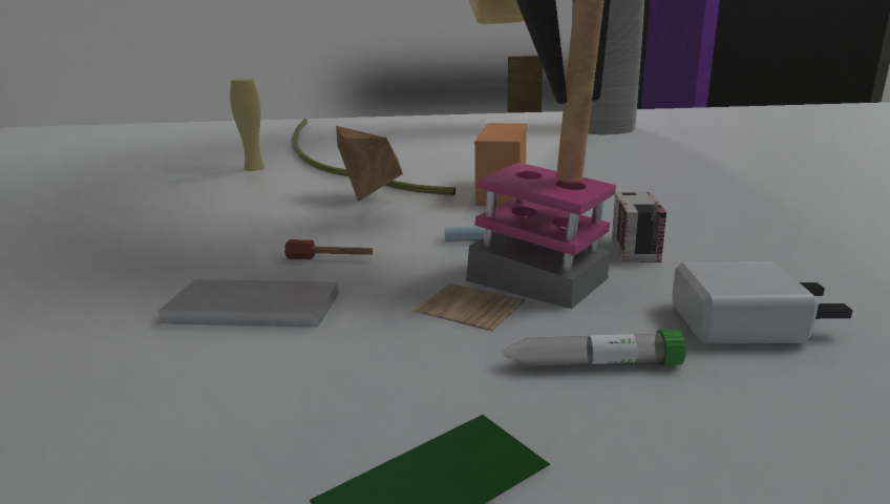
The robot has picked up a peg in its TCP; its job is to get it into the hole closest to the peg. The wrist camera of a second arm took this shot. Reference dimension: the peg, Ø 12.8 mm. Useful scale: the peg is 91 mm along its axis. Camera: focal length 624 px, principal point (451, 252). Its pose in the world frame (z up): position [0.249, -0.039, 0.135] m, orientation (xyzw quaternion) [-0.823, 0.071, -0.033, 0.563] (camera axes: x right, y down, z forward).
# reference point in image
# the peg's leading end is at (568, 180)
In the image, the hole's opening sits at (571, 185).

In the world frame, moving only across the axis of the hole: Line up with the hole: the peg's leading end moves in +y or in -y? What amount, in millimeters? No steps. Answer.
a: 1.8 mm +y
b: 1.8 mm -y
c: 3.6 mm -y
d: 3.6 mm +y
c
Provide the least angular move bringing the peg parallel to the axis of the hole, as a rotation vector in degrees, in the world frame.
[0, 1, 0]
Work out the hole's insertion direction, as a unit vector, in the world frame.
[-0.06, 0.06, -1.00]
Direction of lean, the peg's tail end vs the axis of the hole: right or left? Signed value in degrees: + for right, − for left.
-1
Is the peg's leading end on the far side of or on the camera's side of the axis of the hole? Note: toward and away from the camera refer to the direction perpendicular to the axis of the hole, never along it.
Far side
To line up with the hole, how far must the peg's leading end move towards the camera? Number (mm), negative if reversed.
3.4
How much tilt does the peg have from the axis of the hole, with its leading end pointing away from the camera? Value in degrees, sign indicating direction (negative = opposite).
0
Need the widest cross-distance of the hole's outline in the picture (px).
28
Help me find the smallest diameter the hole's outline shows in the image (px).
8
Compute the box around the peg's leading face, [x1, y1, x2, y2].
[558, 177, 579, 183]
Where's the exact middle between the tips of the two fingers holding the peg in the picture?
(579, 101)
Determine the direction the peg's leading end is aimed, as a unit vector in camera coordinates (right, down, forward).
[-0.03, 0.91, 0.41]
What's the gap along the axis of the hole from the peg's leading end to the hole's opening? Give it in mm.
1.3 mm
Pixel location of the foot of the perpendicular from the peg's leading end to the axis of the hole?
(571, 182)
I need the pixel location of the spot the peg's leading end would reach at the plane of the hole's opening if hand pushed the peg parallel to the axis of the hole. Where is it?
(568, 182)
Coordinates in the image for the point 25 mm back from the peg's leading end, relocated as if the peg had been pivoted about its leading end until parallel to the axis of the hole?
(575, 130)
